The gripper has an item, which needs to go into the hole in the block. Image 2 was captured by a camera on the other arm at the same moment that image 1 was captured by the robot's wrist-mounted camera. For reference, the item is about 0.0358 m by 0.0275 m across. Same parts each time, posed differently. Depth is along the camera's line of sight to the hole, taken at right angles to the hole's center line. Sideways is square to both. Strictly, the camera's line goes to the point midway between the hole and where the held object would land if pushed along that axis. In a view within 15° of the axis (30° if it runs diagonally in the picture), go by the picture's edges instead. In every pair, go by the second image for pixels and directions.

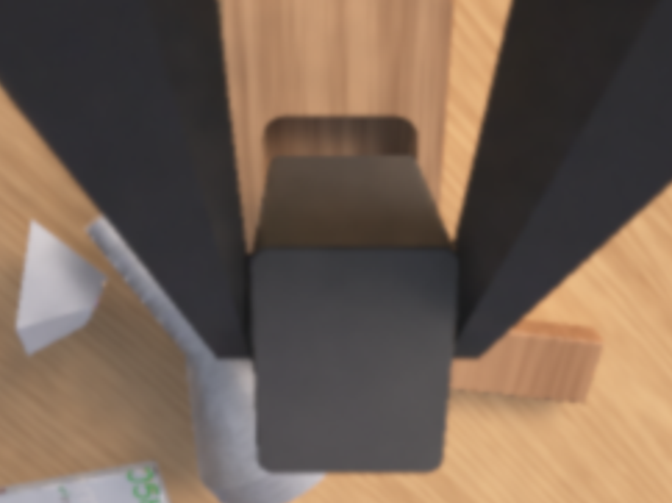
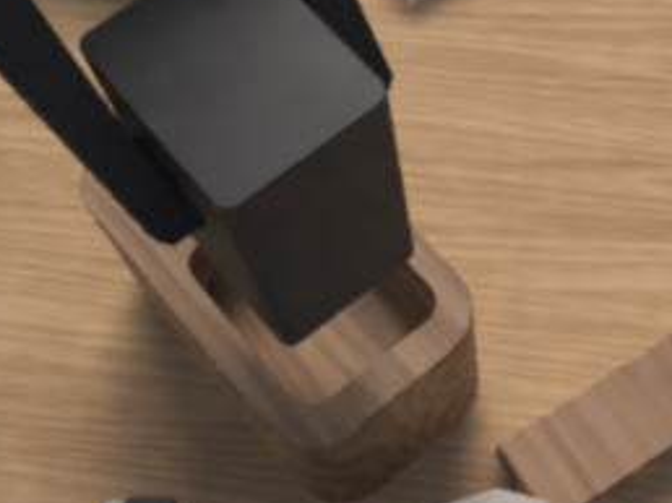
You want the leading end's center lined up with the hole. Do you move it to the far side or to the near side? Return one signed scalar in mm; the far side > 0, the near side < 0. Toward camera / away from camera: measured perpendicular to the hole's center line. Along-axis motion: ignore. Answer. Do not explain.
0

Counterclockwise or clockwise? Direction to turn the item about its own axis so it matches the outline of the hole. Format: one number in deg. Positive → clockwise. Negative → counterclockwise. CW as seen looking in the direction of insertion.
0.0

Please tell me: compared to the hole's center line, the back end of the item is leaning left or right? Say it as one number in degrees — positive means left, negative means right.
0.0

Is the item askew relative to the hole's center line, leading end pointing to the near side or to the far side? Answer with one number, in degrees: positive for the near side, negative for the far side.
0.0

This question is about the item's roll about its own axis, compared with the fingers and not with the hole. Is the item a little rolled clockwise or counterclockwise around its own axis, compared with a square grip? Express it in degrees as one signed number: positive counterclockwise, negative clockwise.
0.0

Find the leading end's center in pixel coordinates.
[290, 228]

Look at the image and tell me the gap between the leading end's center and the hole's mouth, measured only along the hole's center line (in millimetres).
22 mm

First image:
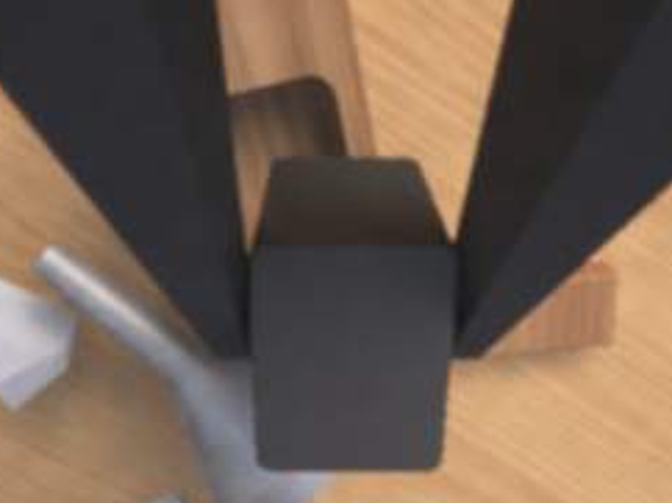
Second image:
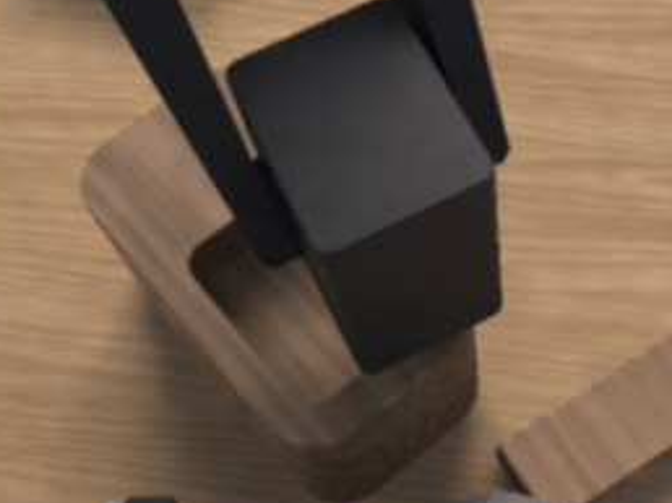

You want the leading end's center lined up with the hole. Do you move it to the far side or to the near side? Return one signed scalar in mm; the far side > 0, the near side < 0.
+6

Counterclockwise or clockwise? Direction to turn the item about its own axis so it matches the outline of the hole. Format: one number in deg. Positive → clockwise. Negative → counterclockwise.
-13.0

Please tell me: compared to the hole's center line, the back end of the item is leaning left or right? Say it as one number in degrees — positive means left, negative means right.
+0.7

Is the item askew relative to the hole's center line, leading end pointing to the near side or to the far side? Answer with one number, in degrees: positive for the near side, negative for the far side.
+0.5

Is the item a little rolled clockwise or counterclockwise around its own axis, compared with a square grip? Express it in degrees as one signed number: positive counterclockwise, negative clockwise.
0.0

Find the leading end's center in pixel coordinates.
[391, 262]

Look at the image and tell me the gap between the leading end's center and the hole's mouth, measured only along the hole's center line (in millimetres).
10 mm
